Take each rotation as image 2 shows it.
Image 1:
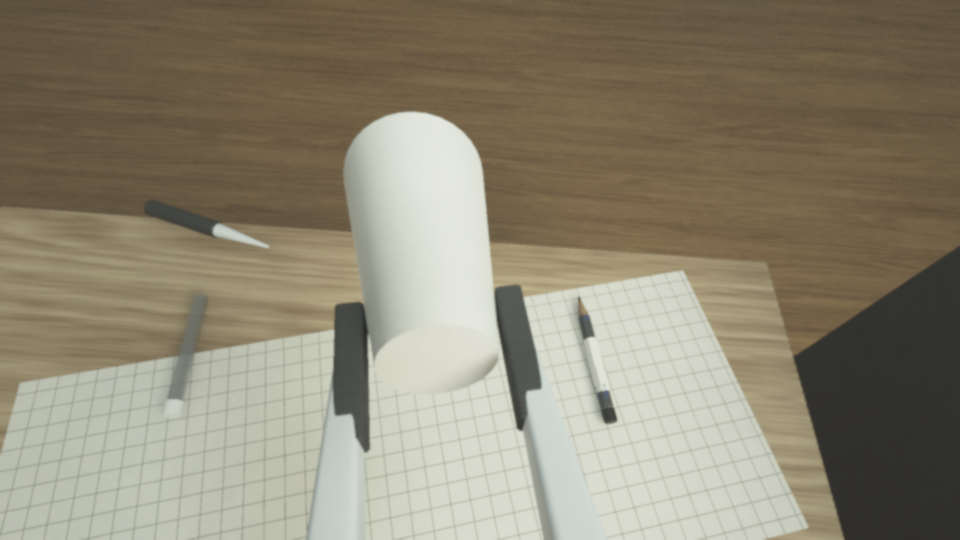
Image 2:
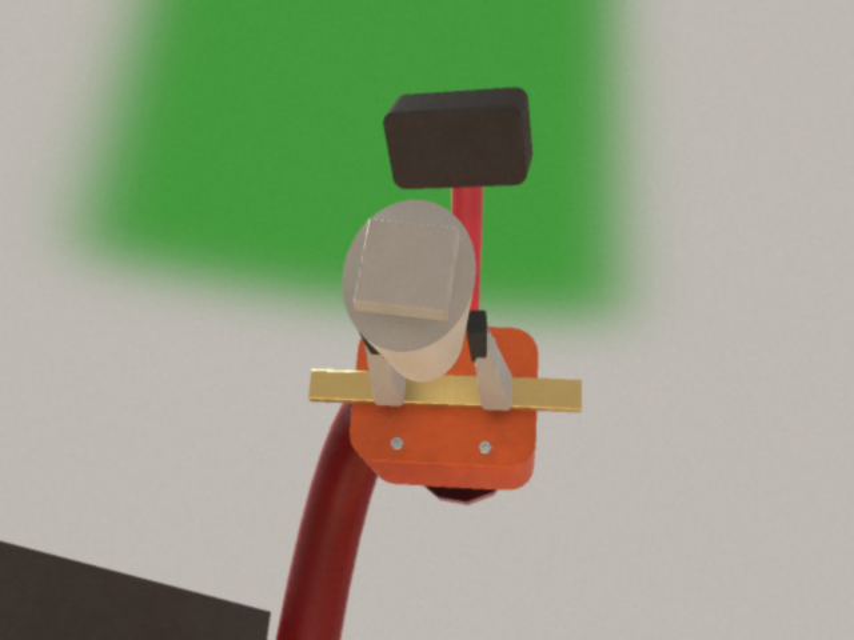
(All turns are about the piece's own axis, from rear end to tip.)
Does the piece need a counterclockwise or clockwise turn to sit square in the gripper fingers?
Counterclockwise
